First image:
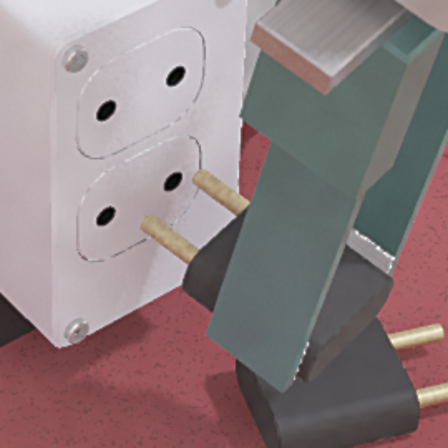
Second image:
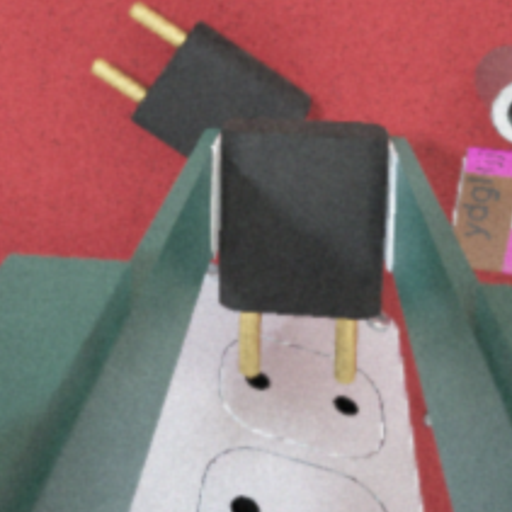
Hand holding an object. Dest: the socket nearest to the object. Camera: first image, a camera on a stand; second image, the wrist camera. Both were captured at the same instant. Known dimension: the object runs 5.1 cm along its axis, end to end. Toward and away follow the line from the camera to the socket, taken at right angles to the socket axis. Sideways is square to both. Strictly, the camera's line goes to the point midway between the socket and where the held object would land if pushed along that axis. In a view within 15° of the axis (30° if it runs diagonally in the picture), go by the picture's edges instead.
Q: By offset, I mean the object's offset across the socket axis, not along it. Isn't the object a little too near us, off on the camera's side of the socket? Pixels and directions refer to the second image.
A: Yes

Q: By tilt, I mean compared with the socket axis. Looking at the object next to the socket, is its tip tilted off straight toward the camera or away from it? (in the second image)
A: Its tip is tilted off toward the camera.

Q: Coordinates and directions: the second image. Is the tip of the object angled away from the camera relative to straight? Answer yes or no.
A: no

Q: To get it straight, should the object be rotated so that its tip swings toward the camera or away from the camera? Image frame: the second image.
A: Away from the camera

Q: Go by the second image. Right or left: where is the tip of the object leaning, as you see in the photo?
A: right

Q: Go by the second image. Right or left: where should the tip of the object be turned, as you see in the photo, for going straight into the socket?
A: left

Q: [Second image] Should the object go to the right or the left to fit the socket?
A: It should go to the right.
